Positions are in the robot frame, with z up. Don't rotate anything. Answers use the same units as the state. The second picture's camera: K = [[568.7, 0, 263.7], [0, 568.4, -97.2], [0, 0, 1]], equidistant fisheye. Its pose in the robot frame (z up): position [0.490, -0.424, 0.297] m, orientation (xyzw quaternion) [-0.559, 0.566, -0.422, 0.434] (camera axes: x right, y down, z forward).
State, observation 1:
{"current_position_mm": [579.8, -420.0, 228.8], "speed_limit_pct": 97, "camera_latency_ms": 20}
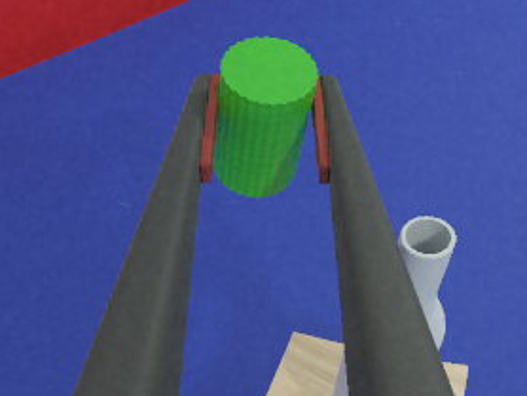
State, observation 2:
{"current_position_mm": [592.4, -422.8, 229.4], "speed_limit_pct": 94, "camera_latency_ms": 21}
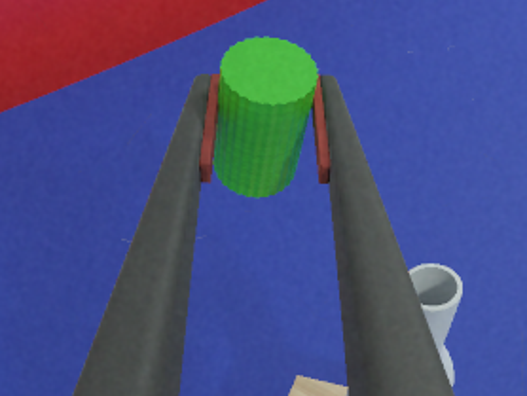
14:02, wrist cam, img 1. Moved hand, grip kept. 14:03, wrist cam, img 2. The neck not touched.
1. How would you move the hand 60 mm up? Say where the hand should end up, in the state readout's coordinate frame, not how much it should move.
[592.4, -422.8, 289.4]
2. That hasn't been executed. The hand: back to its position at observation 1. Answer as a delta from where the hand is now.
[-12.6, 2.8, -0.6]
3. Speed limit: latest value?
94%
